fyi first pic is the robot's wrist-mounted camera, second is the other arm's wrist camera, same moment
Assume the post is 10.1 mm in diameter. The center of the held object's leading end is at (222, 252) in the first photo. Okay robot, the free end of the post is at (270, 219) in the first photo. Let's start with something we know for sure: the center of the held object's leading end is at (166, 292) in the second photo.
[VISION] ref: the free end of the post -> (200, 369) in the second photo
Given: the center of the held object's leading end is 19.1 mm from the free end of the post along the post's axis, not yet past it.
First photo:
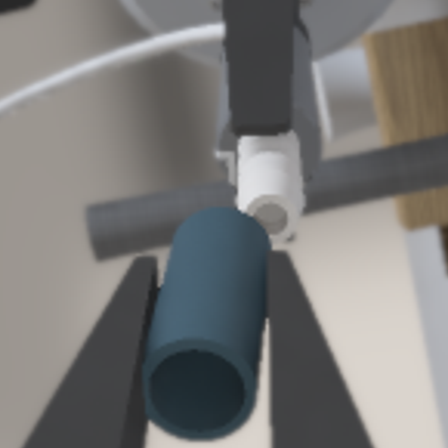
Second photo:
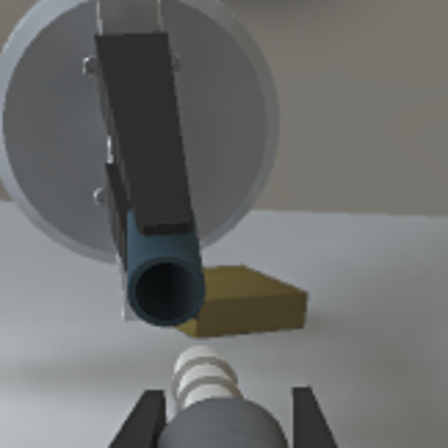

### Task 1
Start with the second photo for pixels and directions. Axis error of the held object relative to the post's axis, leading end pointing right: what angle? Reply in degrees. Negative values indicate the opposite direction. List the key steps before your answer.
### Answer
Leading end at (166, 292)
20 mm back along its center line: (163, 249)
If it were straight, that would be at (159, 256)
The difference has a component of 5.6 px right
At about 5.5 px/mm, that's 5.6 / 5.5 = 1.0 mm
Its rear end leans asin(1.0 / 20) = 3° that way, so its leading end points left
Answer: -3

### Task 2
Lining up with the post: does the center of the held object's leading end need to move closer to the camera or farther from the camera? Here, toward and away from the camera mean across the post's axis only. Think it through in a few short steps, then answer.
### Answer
The second photo: leading end at (166, 292), post at (200, 369)
The first photo: leading end at (222, 252), post at (270, 219)
Let g be the gap along the axis, d the offset away from the second photo's camera, and s the offset to the right in the second photo
s ≈ -2.6 mm
In the second photo it looks 13.9 mm out along the axis: 0.39 g - 0.92 d - 0.02 s = 13.9
In the first photo it looks 4.1 mm out along the axis: 0.38 g + 0.13 d + 0.91 s = 4.1
Solving: g = 19.4 mm, d = -6.8 mm
Answer: farther

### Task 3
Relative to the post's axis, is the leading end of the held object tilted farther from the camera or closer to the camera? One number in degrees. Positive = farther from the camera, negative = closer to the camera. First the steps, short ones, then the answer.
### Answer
Leading end at (166, 292)
20 mm back along its center line: (163, 249)
If it were straight, that would be at (159, 256)
The difference has a component of 5.6 px closer to the camera
At about 5.28 px/mm, that's 5.6 / 5.28 = 1.1 mm
Its rear end leans asin(1.1 / 20) = 3° that way, so its leading end points farther from the camera
Answer: 3

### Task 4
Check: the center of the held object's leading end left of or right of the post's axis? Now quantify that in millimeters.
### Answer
2.6 mm left
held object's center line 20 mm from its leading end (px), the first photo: (208, 327)
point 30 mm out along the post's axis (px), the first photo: (273, 311)
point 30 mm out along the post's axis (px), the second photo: (184, 304)
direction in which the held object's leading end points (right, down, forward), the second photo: [0.11, 0.46, -0.88]
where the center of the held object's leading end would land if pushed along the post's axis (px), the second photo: (175, 332)
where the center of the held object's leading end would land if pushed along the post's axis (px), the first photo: (225, 197)

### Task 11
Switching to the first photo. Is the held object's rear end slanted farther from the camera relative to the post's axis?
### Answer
yes

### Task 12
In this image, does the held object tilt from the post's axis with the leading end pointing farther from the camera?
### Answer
no
